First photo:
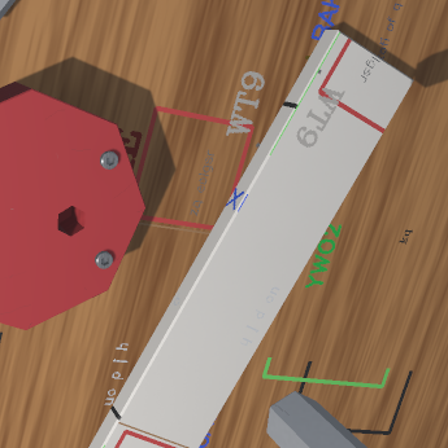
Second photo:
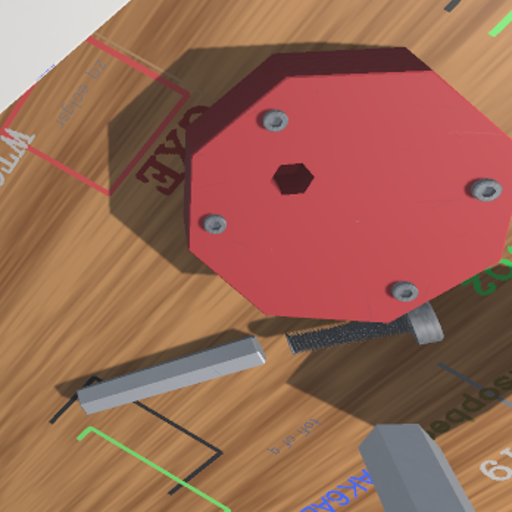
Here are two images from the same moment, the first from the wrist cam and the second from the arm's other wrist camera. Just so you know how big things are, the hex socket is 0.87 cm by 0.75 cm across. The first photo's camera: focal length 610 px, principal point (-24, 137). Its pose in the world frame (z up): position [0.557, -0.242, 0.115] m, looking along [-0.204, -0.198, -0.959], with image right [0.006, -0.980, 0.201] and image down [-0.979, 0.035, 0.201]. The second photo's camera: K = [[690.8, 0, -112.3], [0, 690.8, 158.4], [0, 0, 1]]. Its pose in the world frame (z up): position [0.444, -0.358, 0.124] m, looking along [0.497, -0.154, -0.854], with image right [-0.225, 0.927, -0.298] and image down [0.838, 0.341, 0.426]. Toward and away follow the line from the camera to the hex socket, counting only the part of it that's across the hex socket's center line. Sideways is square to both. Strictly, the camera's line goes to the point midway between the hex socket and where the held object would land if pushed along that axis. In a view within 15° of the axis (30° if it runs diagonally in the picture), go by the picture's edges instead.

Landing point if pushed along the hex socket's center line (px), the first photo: (85, 227)
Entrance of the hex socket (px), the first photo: (71, 221)
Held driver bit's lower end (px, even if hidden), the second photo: (396, 444)
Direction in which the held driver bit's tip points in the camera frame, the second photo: [0.27, -0.41, 0.87]
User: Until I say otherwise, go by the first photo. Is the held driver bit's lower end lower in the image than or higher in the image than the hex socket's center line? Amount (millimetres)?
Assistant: Lower, 2.0 mm
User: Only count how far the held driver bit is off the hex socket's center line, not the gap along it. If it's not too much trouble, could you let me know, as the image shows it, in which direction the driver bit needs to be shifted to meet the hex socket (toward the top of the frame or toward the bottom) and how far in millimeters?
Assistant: Toward the top of the frame, 2.0 mm
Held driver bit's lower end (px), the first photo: (289, 414)
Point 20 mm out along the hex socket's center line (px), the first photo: (101, 249)
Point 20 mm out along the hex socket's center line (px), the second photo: (312, 225)
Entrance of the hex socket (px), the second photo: (292, 179)
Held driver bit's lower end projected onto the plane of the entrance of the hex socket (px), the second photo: (278, 165)
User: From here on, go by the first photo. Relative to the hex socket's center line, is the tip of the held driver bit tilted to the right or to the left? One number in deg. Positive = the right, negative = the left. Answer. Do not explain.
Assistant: 1
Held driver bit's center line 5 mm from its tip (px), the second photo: (412, 477)
